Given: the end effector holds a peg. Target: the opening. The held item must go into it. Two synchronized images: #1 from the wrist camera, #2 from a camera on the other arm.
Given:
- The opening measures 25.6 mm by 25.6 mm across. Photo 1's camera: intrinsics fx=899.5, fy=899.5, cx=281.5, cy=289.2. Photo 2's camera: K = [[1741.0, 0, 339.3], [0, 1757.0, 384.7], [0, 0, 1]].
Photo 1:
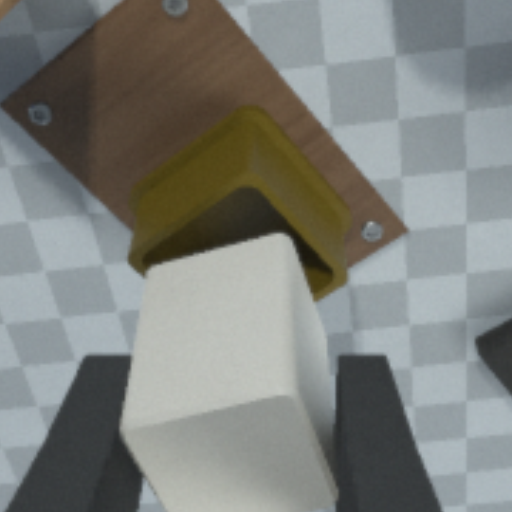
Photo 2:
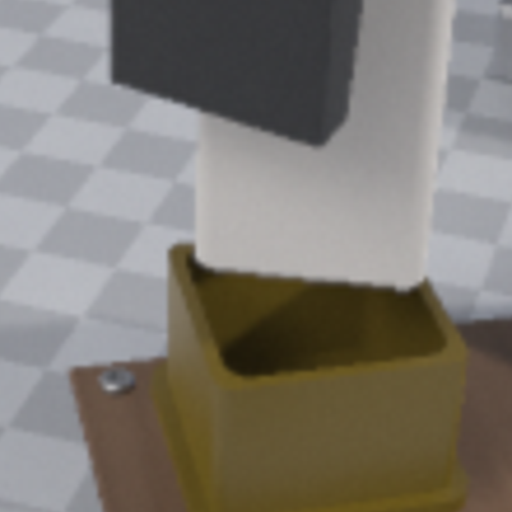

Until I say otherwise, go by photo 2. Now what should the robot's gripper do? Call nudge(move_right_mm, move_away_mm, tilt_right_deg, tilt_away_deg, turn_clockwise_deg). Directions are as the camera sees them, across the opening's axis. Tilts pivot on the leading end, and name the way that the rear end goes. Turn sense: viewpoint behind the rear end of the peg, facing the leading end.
nudge(-0.1, 0.3, 0, 0, -21)
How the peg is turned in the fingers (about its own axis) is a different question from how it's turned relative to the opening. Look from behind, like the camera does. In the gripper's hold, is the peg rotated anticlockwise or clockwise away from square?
It's rotated anticlockwise by 17 degrees.
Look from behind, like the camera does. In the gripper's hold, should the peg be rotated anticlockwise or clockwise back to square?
It should be rotated clockwise by 17 degrees.
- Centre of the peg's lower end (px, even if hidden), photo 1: (238, 305)
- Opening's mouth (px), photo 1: (239, 269)
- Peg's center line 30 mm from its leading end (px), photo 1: (234, 436)
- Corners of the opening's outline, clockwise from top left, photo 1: (135, 259), (249, 179), (340, 278), (229, 347)
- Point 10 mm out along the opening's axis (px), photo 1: (237, 303)
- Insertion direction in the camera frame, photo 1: [-0.02, -0.60, 0.80]
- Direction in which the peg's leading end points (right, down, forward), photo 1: [-0.02, -0.60, 0.80]
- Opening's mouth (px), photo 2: (313, 300)
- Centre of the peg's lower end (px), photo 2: (319, 221)
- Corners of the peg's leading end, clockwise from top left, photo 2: (231, 159), (427, 179), (415, 289), (201, 267)
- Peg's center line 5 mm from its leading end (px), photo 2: (321, 181)
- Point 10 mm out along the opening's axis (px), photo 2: (317, 225)
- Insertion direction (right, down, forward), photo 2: [-0.06, 0.79, 0.61]
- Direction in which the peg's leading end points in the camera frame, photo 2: [-0.06, 0.79, 0.61]
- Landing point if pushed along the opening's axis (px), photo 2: (314, 301)
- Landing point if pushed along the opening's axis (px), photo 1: (240, 267)
